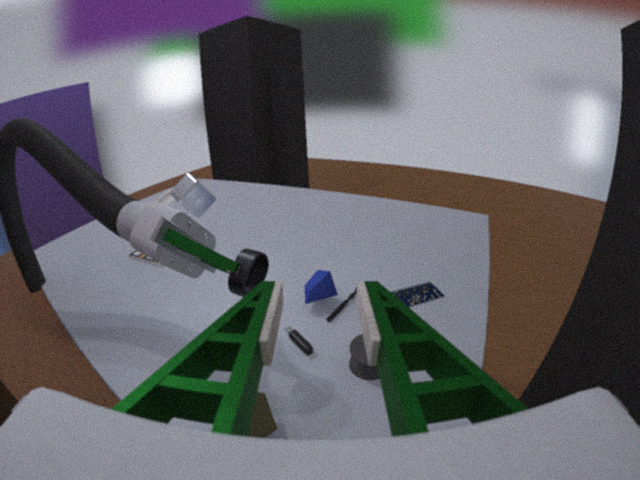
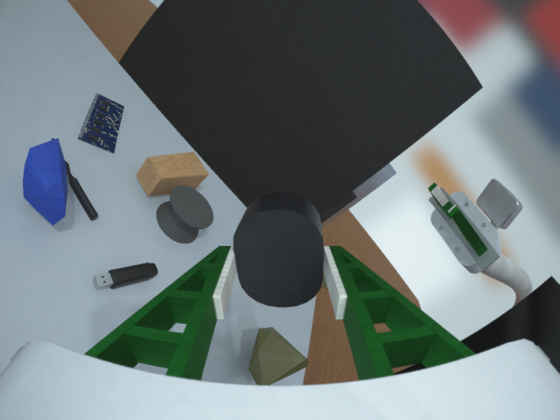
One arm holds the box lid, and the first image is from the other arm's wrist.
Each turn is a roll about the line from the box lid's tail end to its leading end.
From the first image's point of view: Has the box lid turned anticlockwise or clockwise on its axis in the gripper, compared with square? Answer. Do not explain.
Clockwise
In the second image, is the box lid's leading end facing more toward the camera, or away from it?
Away
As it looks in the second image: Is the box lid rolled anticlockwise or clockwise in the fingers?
Anticlockwise
